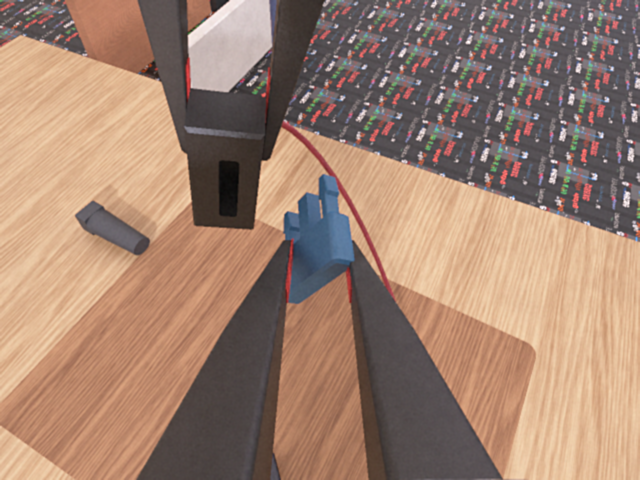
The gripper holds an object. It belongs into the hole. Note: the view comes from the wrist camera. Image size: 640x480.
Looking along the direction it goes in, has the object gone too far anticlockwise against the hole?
No
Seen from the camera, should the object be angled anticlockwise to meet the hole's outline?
Yes
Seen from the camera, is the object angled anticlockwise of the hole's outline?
No
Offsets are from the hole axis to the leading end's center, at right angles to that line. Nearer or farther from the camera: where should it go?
nearer
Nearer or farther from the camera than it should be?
farther
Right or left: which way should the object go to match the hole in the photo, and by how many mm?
Left, 28 mm
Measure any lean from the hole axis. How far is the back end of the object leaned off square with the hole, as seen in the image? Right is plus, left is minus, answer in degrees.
3°
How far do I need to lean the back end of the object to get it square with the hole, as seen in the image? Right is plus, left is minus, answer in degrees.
-3°
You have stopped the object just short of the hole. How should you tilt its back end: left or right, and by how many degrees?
Left, 3°
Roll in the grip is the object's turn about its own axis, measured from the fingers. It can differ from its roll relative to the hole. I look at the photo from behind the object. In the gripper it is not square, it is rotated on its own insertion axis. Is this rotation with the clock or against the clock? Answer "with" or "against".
with
